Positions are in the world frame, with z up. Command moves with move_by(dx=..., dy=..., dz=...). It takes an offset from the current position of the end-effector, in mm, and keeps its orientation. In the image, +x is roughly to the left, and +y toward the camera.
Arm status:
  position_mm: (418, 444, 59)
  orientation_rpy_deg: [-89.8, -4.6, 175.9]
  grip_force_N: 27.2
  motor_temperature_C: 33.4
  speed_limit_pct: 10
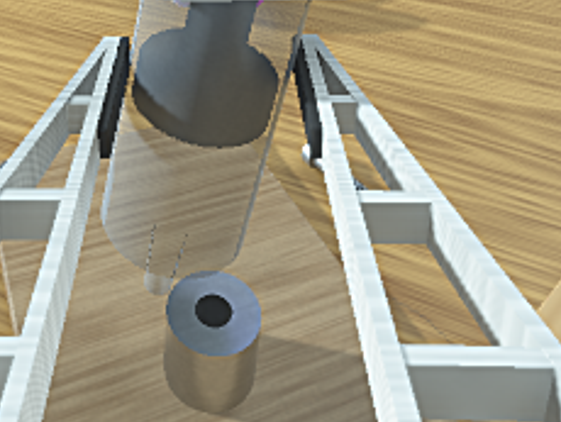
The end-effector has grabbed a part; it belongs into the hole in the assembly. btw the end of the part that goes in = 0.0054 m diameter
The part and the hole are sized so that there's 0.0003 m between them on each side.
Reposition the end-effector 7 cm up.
move_by(dx=0, dy=0, dz=70)

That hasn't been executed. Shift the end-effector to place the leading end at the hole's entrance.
move_by(dx=-9, dy=4, dz=0)
